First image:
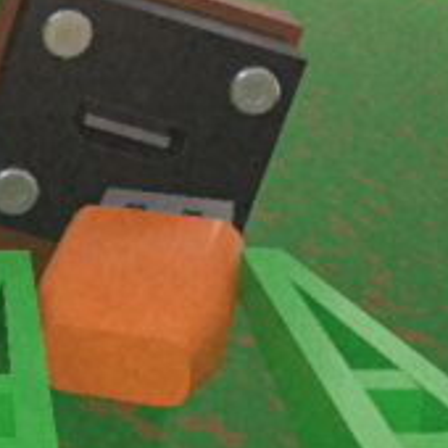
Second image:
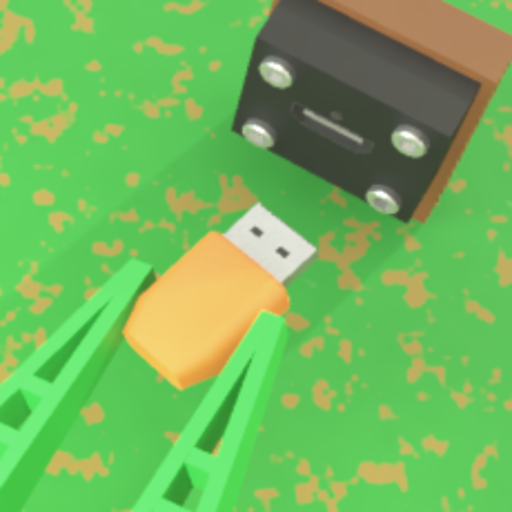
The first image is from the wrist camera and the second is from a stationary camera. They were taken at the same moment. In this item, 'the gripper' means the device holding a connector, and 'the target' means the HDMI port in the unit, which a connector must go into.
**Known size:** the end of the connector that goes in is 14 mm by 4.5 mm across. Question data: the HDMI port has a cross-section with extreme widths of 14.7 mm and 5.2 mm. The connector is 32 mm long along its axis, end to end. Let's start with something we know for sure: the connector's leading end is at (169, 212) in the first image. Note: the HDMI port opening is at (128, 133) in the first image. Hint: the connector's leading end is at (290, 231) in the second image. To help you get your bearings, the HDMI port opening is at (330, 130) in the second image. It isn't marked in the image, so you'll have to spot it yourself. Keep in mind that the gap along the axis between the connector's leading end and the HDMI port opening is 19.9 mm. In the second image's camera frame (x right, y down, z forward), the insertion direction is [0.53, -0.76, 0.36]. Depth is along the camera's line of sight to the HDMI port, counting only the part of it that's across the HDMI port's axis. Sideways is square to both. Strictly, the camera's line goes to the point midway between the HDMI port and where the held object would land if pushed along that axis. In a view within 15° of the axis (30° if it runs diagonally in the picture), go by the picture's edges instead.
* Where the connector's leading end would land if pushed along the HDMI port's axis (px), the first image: (145, 153)

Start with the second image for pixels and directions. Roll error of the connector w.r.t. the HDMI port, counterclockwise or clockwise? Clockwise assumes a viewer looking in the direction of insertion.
Counterclockwise
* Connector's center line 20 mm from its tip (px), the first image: (137, 299)
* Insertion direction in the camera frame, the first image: [-0.02, -0.21, 0.98]
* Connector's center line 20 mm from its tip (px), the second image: (204, 311)

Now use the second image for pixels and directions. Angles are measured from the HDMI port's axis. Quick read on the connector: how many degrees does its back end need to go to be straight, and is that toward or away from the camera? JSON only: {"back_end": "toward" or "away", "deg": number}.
{"back_end": "toward", "deg": 11}

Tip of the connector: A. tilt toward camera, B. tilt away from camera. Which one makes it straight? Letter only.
B
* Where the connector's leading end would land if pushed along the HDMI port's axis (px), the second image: (344, 143)
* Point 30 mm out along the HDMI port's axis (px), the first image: (164, 224)

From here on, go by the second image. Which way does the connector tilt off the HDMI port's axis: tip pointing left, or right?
Right

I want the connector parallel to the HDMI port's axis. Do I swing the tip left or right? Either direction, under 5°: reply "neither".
Left

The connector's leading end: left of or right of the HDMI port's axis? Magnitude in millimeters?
3.1 mm right
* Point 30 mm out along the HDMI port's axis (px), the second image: (247, 264)

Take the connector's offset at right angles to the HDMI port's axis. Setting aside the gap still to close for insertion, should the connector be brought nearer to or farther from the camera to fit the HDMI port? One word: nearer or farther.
nearer

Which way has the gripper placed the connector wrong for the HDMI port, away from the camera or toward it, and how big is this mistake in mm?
Away from the camera, 1.6 mm.
